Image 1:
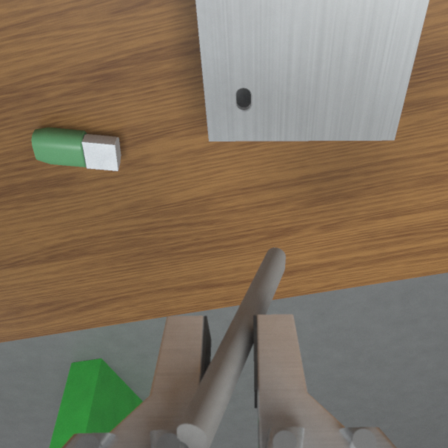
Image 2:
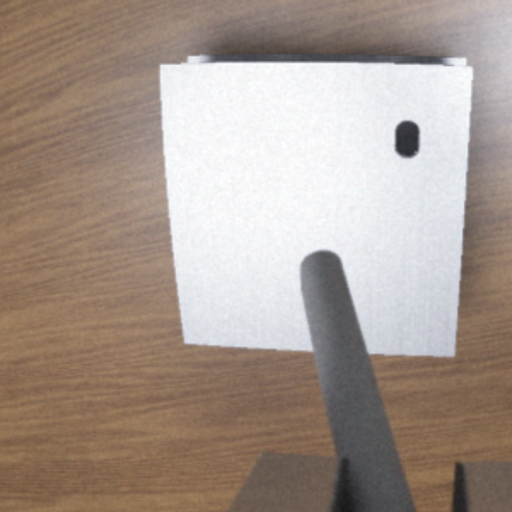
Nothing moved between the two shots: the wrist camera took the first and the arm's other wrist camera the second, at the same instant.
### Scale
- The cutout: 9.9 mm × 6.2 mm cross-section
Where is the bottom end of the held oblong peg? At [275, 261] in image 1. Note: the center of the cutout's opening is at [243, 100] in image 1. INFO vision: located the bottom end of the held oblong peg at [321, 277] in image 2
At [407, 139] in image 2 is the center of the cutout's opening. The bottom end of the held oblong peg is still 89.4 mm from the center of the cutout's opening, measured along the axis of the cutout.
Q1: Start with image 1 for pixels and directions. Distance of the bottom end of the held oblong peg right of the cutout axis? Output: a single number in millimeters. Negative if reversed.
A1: 10
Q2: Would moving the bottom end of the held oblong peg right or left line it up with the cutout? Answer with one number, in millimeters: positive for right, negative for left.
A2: -10
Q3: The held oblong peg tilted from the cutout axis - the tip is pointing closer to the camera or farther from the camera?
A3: farther
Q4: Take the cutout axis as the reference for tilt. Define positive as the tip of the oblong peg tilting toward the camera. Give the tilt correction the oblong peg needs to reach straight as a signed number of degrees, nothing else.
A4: 17
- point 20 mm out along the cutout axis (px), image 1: [243, 127]
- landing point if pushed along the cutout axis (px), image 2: [369, 137]
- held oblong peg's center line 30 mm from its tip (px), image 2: [367, 459]
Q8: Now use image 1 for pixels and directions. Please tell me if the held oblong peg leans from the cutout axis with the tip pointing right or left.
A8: right
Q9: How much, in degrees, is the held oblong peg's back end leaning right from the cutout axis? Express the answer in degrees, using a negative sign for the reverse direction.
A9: -16
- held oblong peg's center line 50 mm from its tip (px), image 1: [220, 379]
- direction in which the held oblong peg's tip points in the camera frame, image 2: [-0.26, -0.60, 0.75]
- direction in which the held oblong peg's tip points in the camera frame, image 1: [0.25, -0.53, 0.81]
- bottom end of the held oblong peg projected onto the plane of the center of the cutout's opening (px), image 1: [267, 100]
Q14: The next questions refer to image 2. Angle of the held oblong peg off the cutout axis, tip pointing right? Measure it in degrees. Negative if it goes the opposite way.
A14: -15
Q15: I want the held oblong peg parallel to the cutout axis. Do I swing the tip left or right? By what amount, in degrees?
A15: right, 15°
